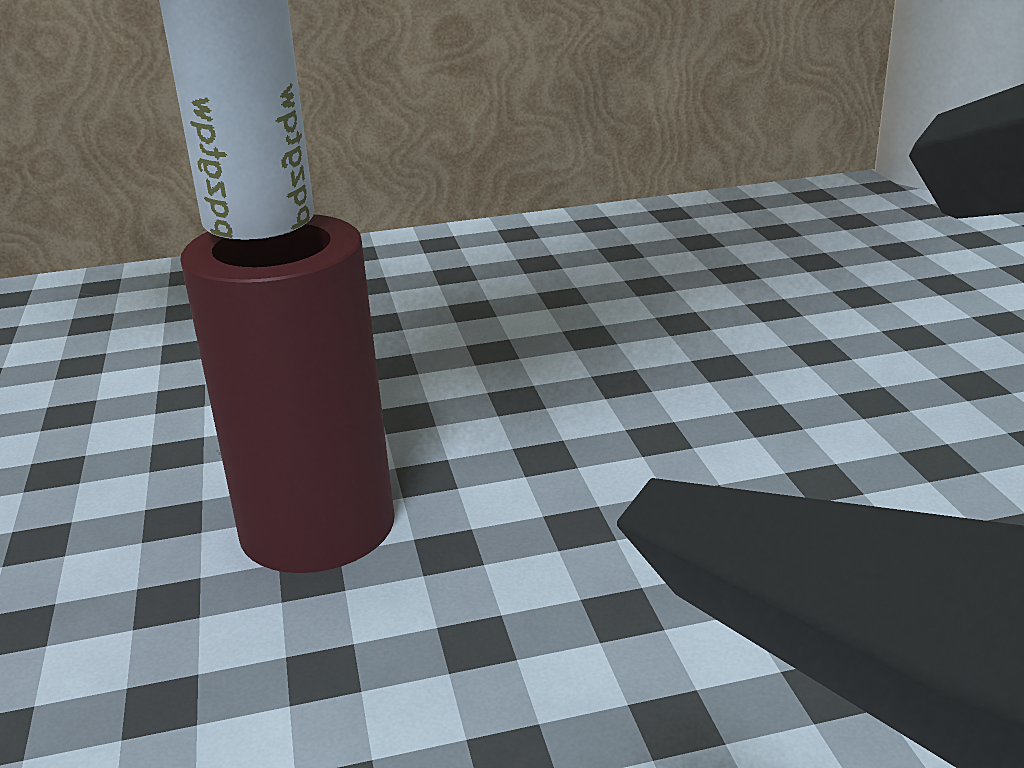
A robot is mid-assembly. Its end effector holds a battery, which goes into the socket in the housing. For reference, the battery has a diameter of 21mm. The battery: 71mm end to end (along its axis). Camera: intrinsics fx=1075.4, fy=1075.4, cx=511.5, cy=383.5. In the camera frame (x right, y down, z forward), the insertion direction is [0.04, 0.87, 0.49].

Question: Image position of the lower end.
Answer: (258, 217)
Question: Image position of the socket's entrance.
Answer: (271, 244)
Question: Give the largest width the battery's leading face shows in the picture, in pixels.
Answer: 113
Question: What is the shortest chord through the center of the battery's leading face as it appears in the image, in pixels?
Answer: 45
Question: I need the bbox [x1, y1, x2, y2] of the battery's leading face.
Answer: [202, 195, 314, 241]
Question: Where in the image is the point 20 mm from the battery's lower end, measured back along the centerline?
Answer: (242, 114)
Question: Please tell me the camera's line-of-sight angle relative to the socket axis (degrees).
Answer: 69
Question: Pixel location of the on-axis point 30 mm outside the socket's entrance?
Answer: (245, 81)
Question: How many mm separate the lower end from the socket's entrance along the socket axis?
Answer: 3.3 mm
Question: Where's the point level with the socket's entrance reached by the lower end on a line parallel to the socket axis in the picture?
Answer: (261, 233)
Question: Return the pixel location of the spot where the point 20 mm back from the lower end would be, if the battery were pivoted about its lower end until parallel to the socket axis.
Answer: (241, 112)
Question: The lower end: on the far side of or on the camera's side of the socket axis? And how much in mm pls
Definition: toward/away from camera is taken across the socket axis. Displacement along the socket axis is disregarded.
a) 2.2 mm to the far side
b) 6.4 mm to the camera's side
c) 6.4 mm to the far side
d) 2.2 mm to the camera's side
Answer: c
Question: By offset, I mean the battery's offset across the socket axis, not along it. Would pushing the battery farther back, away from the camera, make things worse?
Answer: Yes
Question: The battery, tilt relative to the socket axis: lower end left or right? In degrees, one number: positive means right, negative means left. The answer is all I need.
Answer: 0
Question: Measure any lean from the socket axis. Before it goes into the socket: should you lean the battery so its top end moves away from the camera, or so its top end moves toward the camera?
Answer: away
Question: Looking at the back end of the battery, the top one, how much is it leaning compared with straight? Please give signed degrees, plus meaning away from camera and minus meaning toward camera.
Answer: -4°
